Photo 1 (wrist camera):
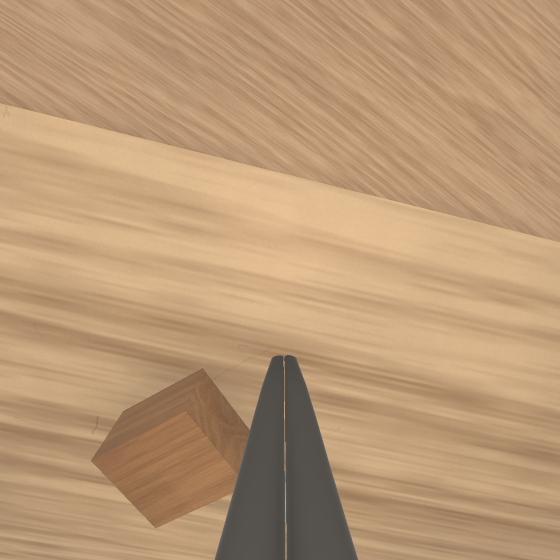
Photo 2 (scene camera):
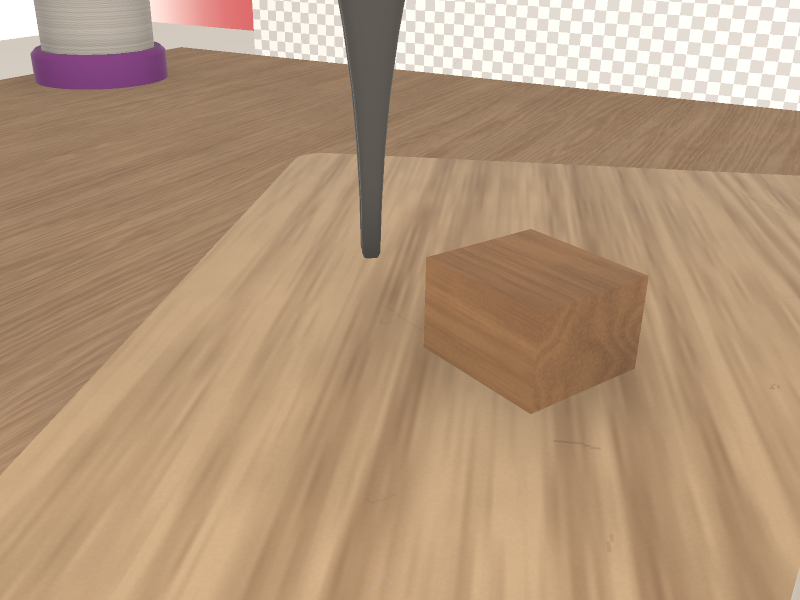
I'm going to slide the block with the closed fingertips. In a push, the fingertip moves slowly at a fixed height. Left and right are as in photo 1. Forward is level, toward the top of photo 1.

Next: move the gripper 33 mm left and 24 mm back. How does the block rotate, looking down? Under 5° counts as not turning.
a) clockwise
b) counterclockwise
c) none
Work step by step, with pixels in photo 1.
The push goes from [283, 360] to [195, 416].
In photo 1, it goes mostly left.
The center of mass is at [179, 445].
The push's line passes above the center of mass.
Pushing left, above the center of mass, turns it counterclockwise.
Answer: b
